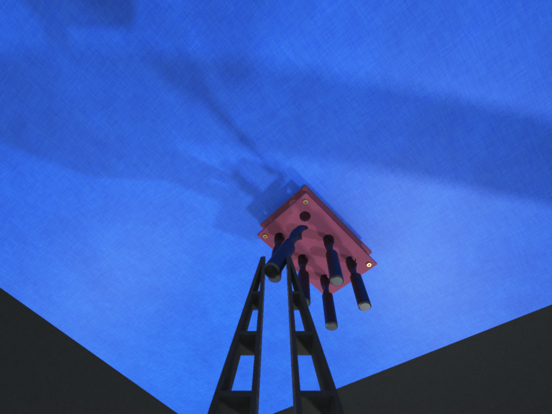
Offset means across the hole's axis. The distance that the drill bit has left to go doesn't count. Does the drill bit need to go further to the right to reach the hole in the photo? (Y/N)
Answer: Y
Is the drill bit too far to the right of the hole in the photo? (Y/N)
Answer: N
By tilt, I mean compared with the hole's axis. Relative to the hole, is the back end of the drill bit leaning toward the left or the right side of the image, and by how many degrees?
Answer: Toward the left side, 13 degrees
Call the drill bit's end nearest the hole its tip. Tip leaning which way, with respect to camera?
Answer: Away from the camera.
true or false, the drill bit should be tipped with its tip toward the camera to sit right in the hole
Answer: true
